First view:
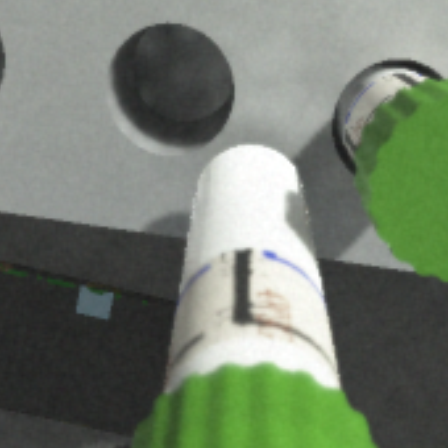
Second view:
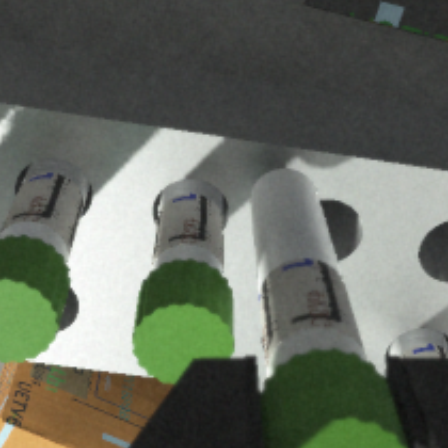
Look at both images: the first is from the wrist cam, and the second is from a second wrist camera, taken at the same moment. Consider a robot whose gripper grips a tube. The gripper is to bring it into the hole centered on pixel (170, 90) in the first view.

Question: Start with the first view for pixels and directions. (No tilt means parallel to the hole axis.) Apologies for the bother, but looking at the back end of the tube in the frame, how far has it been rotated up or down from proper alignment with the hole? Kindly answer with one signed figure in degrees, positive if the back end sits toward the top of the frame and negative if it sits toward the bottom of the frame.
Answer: -5°

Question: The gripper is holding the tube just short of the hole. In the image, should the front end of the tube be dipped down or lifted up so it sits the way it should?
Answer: down

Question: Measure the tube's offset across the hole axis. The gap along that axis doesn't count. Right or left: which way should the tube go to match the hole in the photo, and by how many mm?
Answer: Left, 9.2 mm

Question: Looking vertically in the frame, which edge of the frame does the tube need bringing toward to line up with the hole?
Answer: The top edge

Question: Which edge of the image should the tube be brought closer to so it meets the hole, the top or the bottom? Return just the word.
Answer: top
